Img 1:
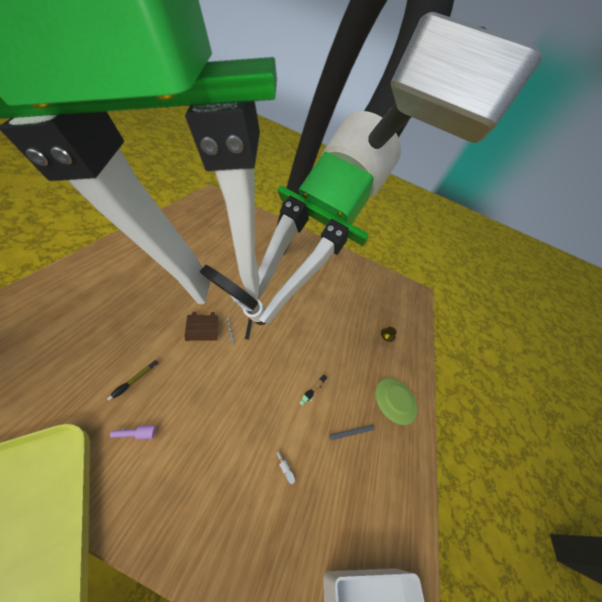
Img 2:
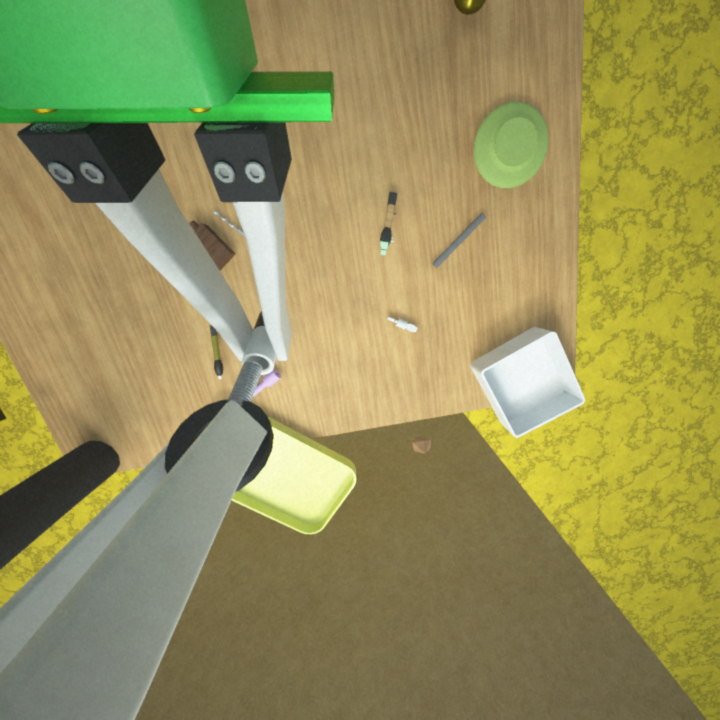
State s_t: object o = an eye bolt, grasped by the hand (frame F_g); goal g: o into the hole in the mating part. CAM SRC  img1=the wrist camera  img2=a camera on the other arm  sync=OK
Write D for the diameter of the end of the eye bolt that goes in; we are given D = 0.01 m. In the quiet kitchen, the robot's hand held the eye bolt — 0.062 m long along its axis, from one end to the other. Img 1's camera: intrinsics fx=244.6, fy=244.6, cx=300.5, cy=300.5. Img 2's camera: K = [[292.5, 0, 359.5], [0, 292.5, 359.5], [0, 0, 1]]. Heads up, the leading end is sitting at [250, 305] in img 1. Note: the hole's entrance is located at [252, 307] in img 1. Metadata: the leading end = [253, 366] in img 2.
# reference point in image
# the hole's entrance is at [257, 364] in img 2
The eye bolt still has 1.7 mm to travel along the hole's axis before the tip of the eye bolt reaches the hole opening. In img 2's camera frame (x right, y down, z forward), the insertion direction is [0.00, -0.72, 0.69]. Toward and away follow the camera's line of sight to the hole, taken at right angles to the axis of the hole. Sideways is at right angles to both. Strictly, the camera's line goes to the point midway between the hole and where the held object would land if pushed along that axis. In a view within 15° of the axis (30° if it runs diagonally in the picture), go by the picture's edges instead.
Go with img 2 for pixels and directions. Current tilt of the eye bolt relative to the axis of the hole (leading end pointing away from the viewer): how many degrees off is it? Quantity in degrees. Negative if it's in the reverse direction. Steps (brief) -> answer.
If it were straight, the eye bolt would be seen about 51° from end-on
It's seen about 54° from end-on
Its back end leans 54 - 51 = 3° away from the viewer, so its leading end points toward the viewer
=> -3
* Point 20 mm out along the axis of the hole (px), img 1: [246, 300]
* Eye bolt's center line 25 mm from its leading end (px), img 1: [239, 296]
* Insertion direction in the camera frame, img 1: [0.04, 0.28, 0.96]
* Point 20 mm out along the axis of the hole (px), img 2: [247, 396]
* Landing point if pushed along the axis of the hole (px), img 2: [253, 364]
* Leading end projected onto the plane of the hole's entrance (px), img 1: [250, 306]
